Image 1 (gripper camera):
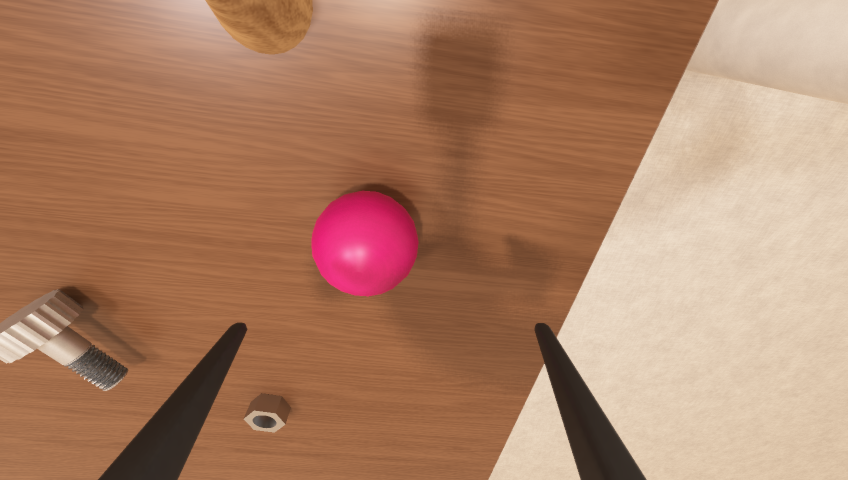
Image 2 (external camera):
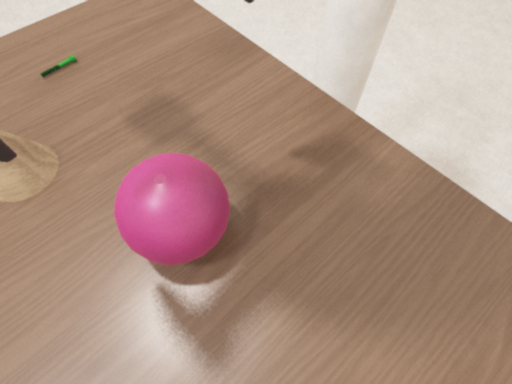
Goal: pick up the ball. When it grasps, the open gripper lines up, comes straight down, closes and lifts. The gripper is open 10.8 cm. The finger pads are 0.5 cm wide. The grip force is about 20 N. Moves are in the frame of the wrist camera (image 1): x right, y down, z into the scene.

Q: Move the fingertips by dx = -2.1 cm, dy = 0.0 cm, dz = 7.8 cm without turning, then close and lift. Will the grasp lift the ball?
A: No.

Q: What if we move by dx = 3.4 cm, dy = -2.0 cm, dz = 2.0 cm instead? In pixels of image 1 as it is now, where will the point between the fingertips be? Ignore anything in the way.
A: (474, 269)

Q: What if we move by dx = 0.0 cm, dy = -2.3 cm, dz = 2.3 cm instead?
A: (396, 262)

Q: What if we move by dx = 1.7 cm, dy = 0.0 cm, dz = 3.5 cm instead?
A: (434, 308)

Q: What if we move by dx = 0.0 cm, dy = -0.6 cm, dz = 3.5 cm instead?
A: (398, 295)
